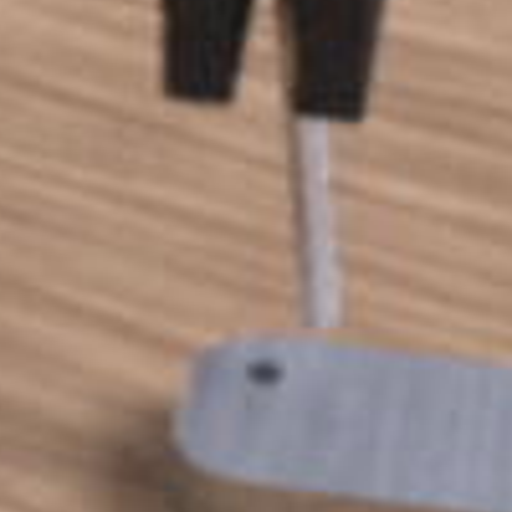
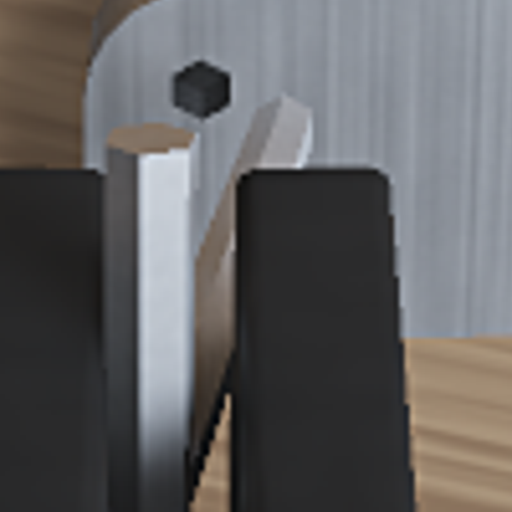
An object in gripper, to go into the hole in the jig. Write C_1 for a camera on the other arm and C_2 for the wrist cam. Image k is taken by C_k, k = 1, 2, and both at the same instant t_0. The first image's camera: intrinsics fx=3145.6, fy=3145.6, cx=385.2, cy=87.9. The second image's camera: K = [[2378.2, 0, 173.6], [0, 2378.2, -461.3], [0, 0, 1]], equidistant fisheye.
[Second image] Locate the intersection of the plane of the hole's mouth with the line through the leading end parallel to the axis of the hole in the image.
x=280, y=81
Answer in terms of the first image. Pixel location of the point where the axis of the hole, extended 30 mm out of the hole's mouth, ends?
x=286, y=123
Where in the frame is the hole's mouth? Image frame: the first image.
x=264, y=372
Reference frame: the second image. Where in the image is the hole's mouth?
x=201, y=90
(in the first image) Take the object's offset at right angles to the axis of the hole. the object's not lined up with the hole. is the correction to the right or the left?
to the left
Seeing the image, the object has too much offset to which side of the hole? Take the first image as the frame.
The right
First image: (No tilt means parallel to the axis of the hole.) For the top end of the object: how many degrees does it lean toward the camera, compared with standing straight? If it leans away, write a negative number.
-6°
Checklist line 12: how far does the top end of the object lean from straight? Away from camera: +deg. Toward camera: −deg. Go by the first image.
6°
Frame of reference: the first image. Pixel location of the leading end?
x=320, y=323
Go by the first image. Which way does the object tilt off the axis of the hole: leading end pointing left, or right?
Right
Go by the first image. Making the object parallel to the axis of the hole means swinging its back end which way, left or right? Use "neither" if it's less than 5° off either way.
Right
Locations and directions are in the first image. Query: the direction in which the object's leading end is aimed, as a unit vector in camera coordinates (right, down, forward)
[0.07, 0.92, 0.38]
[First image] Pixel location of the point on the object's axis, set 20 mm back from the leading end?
x=305, y=146
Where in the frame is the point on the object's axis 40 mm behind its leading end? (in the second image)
x=181, y=406
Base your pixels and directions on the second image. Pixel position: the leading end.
x=284, y=123
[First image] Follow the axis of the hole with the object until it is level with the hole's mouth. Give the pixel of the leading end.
x=315, y=376
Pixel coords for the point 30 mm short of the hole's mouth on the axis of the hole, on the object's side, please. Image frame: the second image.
x=206, y=316
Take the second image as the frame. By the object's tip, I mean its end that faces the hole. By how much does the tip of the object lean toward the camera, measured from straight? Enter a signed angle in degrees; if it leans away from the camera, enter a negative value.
-6°
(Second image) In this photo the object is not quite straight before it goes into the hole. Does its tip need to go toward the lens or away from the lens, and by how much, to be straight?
Toward the lens, 6°
